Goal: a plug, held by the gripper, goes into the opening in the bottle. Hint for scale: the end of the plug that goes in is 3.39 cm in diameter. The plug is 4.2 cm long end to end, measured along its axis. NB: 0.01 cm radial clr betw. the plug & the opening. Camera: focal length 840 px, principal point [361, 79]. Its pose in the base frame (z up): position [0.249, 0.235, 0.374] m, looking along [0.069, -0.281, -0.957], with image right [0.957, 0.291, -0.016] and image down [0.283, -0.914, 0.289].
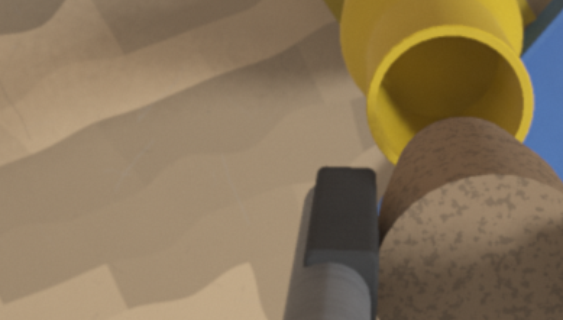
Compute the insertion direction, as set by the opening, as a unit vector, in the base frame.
[0.00, 0.00, -1.00]
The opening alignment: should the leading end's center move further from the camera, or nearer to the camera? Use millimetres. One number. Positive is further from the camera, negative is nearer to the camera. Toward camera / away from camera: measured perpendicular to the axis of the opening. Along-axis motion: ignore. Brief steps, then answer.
Leading end at [461, 181], opening at [449, 107]
Gap along the axis ≈ 29.5 mm
Pushed straight in, it lands at [449, 130]
Its miss has a component of 22.1 px further from the camera
Scale that way ≈ 4.08 px/mm
Offset = 22.1 / 4.08 = 5.4 mm
=> -5.4
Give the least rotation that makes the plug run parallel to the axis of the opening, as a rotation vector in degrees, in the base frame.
[2, 0, 0]
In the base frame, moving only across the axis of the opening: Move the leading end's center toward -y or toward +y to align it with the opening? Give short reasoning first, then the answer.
Move to the right ≈ 1.4 mm, along [0.85, 0.53, 0.00]
Move further from the camera ≈ -5.4 mm, along [0.53, -0.85, 0.00]
y: 1.4 × 0.53 + -5.4 × -0.85 = 5.3 mm
=> +y
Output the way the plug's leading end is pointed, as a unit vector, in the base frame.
[0.00, -0.04, -1.00]
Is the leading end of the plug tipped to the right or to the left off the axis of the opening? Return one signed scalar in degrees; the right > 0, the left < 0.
-1
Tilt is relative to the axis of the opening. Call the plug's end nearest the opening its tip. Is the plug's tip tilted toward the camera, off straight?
No.
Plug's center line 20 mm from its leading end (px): [473, 224]
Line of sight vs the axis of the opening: 19°
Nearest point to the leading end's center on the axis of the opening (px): [462, 155]
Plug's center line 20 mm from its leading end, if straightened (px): [472, 228]
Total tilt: 2°
